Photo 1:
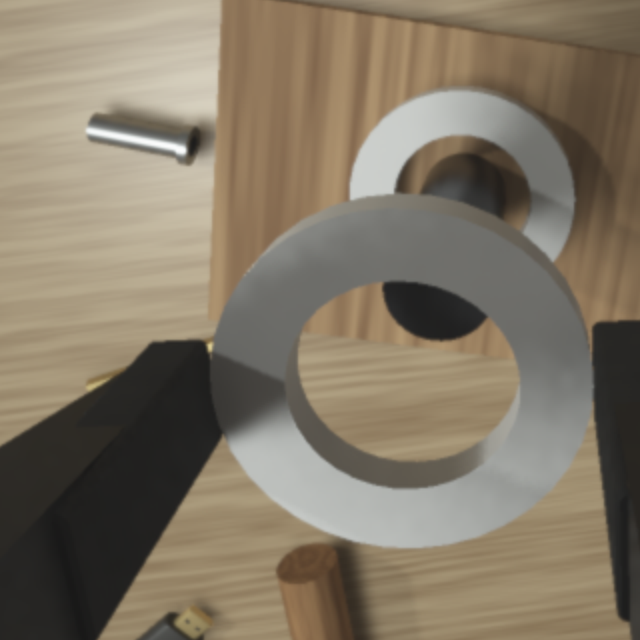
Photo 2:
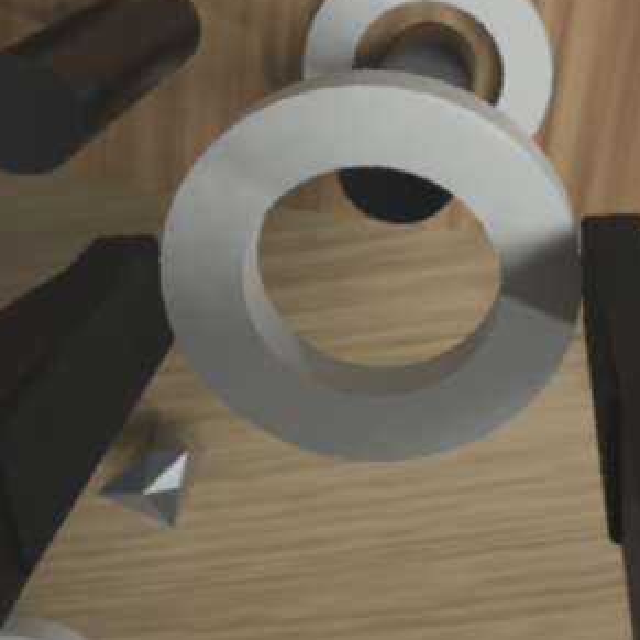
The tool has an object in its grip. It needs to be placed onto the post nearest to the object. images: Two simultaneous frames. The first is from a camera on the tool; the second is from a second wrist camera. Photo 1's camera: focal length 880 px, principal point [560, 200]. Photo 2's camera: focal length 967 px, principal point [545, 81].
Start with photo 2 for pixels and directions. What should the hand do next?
It's lined up and straight, so guide it straight on.
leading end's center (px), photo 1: [410, 365]
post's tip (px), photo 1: [439, 290]
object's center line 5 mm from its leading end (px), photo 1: [405, 383]
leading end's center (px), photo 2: [380, 260]
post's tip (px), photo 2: [399, 167]
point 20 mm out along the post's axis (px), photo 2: [381, 223]
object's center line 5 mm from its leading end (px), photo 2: [374, 279]
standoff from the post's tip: 29 mm
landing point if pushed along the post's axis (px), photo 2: [405, 173]
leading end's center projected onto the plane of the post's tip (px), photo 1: [432, 285]
